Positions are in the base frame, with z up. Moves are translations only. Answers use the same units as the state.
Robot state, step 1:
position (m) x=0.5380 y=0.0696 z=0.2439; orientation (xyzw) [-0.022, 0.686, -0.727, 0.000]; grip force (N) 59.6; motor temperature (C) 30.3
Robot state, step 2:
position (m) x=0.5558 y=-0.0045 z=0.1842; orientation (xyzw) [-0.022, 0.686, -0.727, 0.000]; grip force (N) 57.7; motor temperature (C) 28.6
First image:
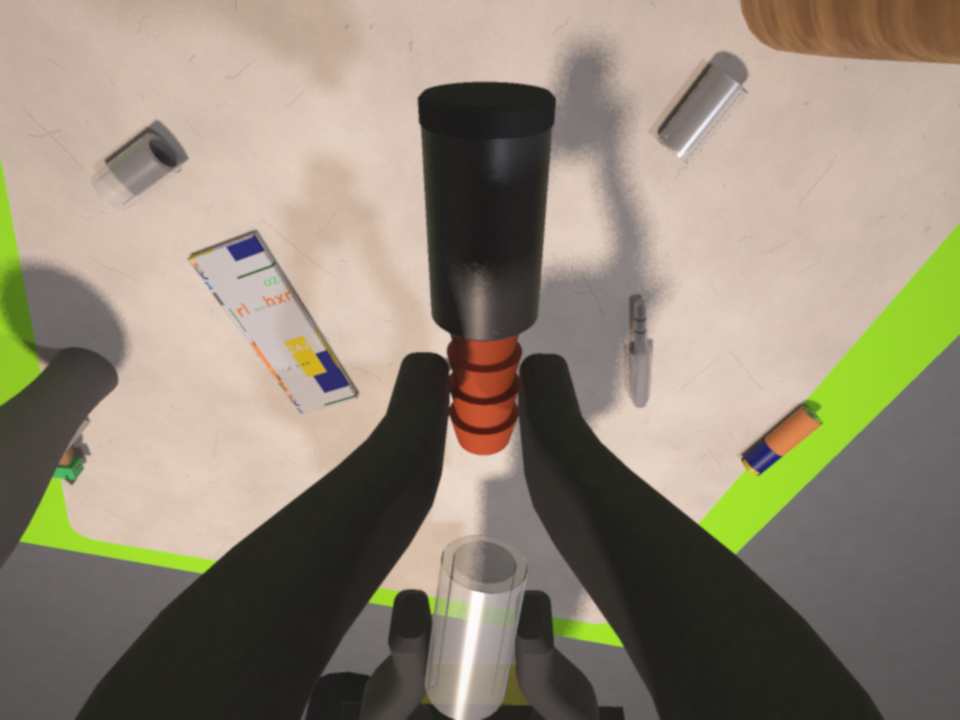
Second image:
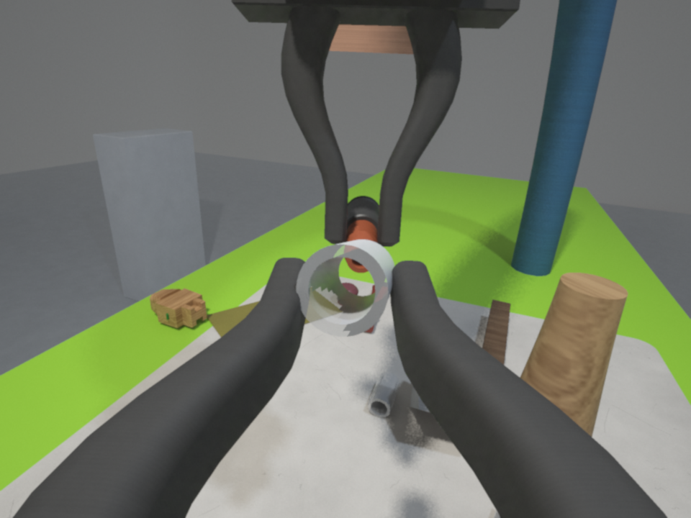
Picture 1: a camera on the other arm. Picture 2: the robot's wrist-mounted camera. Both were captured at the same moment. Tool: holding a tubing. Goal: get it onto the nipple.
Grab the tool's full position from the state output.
x=0.5558 y=-0.0045 z=0.1842
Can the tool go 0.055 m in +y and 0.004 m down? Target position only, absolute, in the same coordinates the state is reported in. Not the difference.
x=0.5558 y=0.0505 z=0.1802
